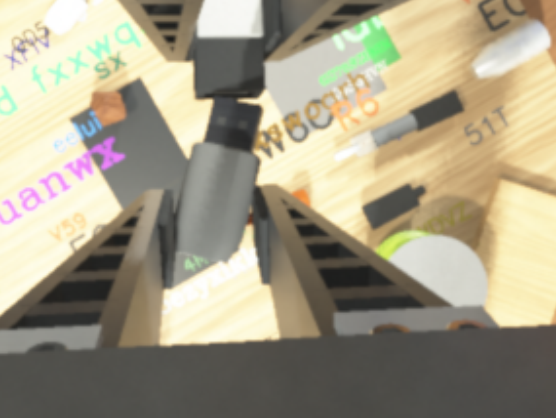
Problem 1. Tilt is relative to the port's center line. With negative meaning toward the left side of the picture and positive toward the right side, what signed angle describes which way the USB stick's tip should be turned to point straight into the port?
-16°
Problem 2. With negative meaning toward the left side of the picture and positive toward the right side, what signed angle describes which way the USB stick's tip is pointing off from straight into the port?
+16°
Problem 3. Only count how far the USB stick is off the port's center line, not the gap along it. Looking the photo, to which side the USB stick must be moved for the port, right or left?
Left
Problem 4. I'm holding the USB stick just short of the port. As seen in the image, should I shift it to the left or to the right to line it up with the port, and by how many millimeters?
To the left, 2.4 mm
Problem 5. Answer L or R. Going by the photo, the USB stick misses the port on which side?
R
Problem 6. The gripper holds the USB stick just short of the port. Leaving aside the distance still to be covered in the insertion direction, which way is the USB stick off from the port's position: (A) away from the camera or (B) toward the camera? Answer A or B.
B
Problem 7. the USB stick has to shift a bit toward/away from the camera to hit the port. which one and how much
away, 5.2 mm
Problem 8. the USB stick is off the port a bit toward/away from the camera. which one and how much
toward, 5.2 mm
